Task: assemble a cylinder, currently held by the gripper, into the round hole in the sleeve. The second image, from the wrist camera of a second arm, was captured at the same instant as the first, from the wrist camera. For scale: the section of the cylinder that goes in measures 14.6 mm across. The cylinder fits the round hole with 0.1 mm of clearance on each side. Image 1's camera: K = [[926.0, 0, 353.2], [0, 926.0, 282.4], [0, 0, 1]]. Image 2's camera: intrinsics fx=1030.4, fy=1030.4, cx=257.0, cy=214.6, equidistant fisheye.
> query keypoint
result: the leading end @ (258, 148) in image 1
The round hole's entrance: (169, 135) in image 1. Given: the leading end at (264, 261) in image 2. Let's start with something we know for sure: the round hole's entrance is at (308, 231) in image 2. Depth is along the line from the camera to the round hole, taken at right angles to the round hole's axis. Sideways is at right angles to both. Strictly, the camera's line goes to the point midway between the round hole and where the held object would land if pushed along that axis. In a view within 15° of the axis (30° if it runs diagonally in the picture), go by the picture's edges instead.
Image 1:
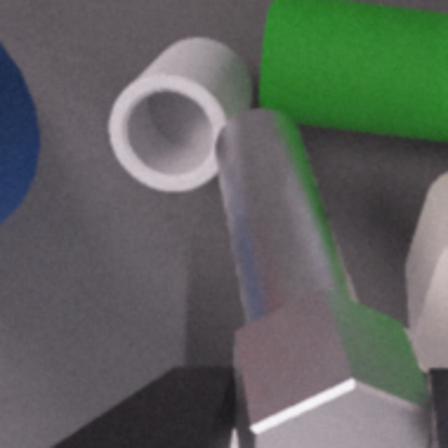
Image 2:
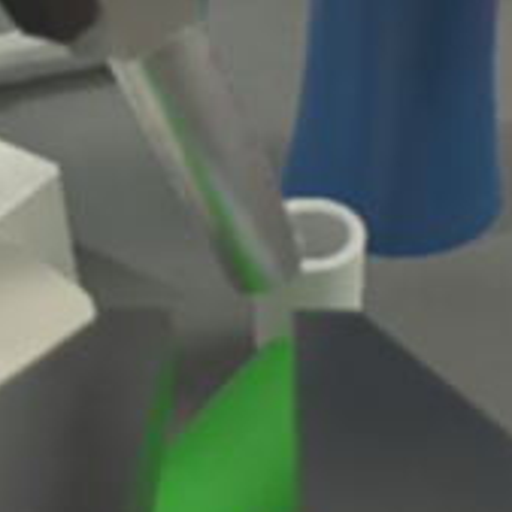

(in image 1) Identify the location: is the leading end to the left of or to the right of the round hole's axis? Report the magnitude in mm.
14 mm right
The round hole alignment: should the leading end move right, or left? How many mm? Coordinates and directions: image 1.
14 mm left
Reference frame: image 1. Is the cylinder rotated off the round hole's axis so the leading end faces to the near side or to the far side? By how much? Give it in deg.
4 degrees to the near side
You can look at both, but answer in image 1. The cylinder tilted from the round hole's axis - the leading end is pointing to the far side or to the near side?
Near side
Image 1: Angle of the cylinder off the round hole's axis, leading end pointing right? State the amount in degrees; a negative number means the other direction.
-18
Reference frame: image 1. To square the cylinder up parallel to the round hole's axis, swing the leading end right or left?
Right
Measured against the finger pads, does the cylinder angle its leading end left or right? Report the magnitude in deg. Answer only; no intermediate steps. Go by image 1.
13 degrees left
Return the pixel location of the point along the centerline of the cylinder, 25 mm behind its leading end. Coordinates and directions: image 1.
(281, 233)
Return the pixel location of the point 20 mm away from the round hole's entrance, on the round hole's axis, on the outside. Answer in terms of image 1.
(142, 172)
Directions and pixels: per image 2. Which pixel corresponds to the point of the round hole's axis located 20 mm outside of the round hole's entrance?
(309, 141)
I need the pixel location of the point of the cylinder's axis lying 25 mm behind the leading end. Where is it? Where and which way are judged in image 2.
(212, 156)
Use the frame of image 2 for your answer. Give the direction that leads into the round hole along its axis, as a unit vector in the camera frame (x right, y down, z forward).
[0.02, 0.78, 0.62]
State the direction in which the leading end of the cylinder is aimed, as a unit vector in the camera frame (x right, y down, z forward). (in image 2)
[0.32, 0.68, 0.66]
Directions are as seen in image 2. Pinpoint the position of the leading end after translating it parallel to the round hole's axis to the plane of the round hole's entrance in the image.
(264, 282)
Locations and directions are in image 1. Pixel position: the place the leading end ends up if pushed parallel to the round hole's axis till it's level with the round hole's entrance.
(261, 140)
